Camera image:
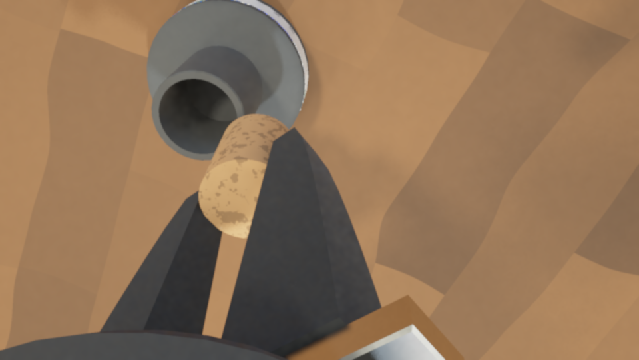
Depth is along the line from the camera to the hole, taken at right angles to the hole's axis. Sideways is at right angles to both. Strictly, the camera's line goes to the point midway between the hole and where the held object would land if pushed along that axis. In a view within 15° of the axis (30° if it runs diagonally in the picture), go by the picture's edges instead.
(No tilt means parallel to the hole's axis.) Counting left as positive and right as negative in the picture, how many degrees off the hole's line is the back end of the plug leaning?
-7°
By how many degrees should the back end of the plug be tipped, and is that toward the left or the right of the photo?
7°, toward the left.
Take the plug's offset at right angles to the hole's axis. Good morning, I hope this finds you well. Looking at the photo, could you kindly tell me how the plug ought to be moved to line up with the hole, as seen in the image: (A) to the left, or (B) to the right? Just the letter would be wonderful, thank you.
A
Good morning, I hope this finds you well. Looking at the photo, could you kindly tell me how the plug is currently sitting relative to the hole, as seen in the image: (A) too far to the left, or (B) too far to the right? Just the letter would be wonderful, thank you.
B
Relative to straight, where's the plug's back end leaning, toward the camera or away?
It's leaning away from the camera.
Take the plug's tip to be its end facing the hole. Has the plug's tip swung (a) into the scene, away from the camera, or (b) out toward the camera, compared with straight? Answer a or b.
b
